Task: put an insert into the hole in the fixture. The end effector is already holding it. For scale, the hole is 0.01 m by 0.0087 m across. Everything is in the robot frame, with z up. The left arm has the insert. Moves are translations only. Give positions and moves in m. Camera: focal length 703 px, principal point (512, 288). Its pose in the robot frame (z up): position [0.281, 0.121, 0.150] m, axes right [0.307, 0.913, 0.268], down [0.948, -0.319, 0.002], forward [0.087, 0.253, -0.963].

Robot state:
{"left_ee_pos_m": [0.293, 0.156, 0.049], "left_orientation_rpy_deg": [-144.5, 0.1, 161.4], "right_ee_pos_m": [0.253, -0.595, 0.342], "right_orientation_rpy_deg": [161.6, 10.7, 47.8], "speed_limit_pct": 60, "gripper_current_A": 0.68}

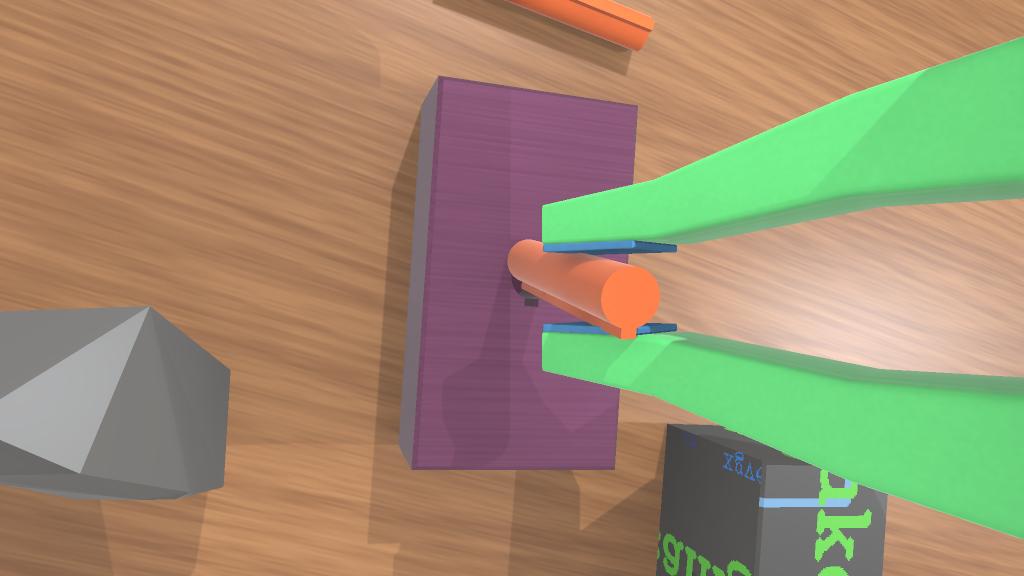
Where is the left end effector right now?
[0.293, 0.156, 0.049]
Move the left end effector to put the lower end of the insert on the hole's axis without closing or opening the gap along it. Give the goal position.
[0.296, 0.156, 0.049]
